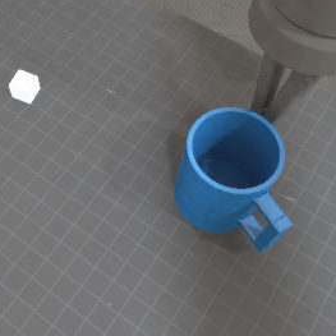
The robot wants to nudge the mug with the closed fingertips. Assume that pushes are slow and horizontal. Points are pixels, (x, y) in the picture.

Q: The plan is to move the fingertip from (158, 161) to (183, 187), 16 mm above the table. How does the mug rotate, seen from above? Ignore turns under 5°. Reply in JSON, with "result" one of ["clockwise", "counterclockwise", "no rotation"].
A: {"result": "counterclockwise"}
